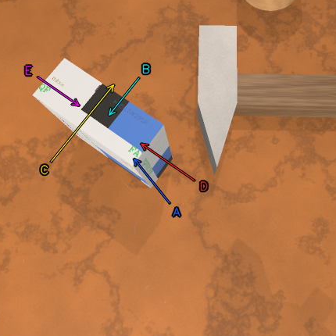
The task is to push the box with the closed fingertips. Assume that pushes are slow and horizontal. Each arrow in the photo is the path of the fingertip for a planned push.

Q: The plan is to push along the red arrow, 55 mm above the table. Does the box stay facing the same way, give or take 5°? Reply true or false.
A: true
